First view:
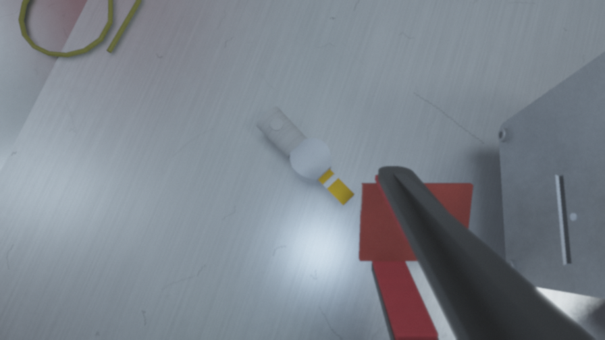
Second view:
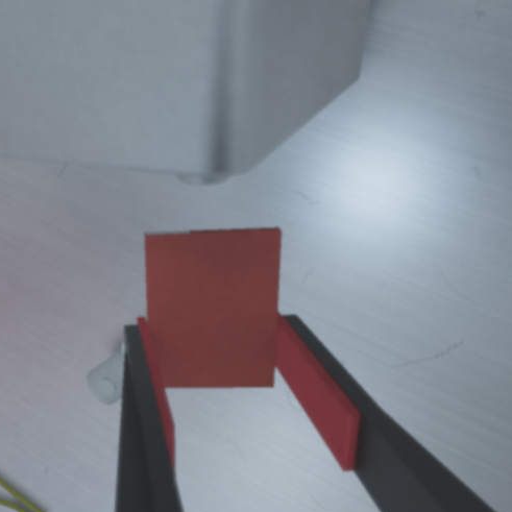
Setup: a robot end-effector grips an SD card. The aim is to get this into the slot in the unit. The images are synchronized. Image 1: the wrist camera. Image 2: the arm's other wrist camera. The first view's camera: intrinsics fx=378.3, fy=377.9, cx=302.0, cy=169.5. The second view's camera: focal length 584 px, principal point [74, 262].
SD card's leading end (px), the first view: [468, 222]
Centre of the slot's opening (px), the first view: [563, 218]
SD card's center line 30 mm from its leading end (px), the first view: [366, 222]
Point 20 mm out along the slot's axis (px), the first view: [488, 214]
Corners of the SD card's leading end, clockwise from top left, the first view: [470, 182], [473, 184], [465, 261], [462, 258]
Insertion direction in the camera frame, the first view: [1.00, 0.04, -0.06]
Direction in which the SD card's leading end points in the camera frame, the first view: [1.00, 0.00, 0.00]
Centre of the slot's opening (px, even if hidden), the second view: [191, 104]
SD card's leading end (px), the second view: [211, 230]
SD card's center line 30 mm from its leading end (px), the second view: [210, 377]
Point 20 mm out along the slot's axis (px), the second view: [188, 225]
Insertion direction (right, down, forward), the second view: [-0.05, -0.92, -0.40]
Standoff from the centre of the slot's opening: 23.2 mm
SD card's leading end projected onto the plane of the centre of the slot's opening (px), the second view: [217, 97]
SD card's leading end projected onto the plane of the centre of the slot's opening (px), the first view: [548, 226]
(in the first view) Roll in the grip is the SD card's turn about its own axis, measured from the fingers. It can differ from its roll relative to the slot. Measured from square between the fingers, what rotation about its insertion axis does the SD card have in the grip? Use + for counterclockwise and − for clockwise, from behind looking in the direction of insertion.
6°
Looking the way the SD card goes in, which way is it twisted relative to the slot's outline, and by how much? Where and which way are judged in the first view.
Clockwise, 25°
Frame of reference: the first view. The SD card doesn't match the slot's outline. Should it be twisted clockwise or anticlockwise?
anticlockwise
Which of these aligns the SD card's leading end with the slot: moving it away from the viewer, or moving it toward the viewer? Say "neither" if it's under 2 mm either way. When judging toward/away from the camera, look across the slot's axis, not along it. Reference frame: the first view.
Toward
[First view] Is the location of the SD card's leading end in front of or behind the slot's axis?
Behind
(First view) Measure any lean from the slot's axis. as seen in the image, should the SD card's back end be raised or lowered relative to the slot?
it should be raised.
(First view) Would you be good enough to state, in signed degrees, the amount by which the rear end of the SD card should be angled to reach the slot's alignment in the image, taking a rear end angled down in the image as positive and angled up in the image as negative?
-3°
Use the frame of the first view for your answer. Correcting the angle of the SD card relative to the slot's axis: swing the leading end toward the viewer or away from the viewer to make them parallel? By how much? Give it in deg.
Toward, 3°
